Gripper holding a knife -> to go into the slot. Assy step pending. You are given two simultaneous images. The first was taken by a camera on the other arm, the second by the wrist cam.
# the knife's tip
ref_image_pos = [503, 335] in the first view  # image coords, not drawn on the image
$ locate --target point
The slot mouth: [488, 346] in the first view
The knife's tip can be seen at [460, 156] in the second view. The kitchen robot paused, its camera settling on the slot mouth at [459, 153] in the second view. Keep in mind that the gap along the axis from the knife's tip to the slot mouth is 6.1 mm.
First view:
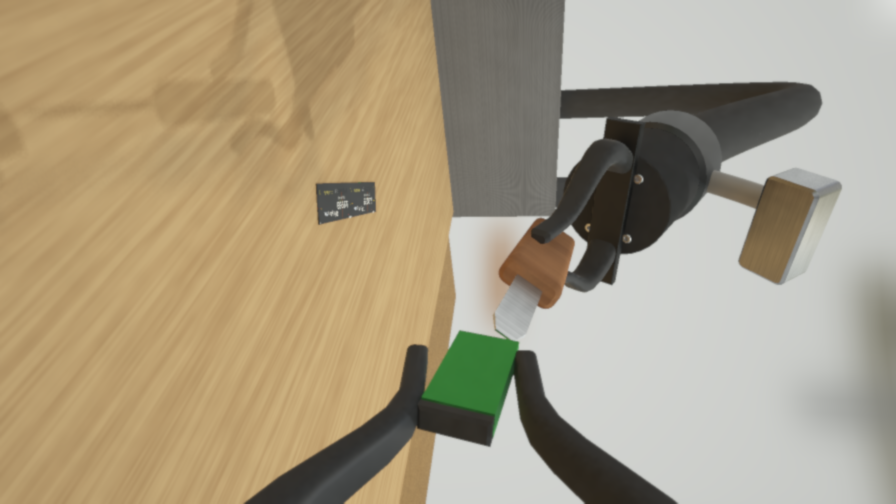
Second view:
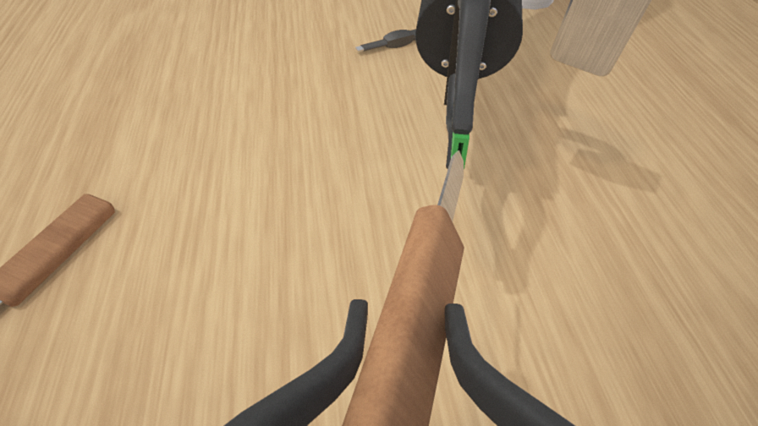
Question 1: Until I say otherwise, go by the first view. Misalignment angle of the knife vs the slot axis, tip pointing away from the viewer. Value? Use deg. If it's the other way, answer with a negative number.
-7

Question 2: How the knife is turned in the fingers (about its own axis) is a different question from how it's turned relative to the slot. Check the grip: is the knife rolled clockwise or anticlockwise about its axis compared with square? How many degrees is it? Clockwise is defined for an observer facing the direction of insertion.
Anticlockwise, 28°

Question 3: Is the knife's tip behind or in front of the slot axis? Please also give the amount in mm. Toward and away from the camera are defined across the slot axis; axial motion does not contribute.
In front, 1.0 mm

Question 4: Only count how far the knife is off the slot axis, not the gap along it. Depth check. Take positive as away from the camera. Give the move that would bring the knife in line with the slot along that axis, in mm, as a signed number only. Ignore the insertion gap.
+1.0

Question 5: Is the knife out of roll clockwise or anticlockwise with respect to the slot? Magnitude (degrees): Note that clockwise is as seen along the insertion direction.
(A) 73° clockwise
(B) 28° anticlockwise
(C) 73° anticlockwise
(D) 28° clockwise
B

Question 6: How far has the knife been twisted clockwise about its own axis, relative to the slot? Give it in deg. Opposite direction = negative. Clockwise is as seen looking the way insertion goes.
-28

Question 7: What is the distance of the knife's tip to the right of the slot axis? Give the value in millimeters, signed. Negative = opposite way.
2.7

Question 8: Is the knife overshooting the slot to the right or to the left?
right
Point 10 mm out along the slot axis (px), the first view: [496, 327]
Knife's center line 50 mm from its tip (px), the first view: [530, 281]
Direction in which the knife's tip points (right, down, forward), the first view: [-0.29, 0.24, -0.93]
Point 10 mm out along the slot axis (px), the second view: [458, 166]
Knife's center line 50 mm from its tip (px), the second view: [439, 234]
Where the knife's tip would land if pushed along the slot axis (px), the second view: [460, 148]
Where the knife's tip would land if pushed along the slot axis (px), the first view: [499, 347]
